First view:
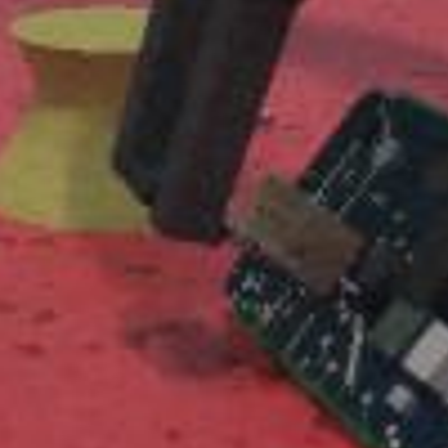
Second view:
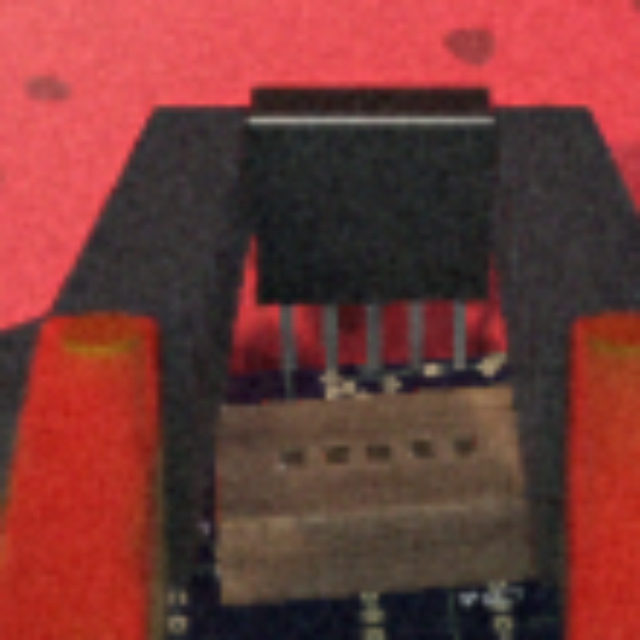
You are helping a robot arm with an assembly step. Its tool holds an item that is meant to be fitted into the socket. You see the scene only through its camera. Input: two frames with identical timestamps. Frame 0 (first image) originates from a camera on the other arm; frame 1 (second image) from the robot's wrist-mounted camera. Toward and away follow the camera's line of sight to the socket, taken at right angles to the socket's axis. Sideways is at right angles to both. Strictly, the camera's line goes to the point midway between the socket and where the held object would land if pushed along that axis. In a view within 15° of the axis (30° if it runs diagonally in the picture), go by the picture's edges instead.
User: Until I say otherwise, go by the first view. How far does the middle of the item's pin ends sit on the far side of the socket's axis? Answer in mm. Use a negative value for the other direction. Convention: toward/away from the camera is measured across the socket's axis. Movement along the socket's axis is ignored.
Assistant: 0.5
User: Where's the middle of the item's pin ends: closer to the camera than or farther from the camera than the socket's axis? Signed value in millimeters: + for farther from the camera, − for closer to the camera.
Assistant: 0.5
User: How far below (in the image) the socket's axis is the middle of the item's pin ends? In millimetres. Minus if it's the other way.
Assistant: 6.5
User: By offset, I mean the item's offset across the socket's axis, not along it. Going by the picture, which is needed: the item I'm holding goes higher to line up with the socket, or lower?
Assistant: higher
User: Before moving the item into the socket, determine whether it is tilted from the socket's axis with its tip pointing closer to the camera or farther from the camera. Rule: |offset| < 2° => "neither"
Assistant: neither
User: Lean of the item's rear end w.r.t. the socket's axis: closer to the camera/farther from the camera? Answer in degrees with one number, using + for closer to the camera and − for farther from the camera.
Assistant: 0
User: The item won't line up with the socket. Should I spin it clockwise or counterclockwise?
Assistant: Spin it 6° counterclockwise.
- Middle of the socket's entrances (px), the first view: [277, 218]
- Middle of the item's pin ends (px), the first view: [244, 240]
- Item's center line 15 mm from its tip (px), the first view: [182, 202]
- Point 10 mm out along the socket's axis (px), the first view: [238, 191]
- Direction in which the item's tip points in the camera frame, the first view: [0.81, 0.37, 0.46]
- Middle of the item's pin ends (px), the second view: [374, 365]
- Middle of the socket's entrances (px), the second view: [378, 450]
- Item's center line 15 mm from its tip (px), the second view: [372, 224]
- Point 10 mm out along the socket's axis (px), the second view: [377, 362]
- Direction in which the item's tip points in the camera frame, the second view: [0.01, 0.85, 0.52]
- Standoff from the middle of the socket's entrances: 2.7 mm
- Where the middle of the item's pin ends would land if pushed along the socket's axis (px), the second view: [374, 388]
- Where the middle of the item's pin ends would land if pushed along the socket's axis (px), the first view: [254, 247]
